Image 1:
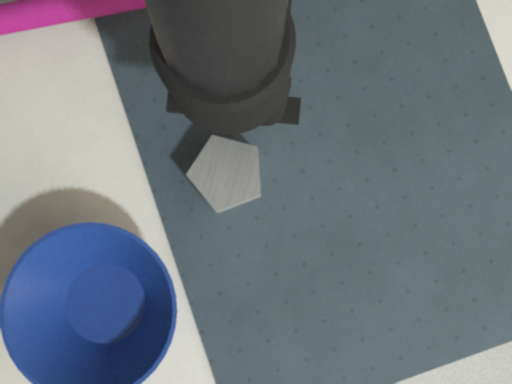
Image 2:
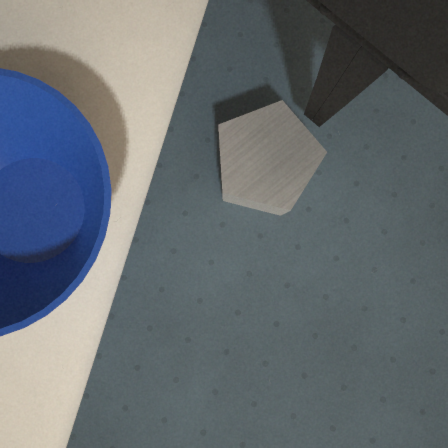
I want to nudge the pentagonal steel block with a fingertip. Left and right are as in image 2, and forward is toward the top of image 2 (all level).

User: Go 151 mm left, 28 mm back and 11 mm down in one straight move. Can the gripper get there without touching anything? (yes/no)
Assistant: no
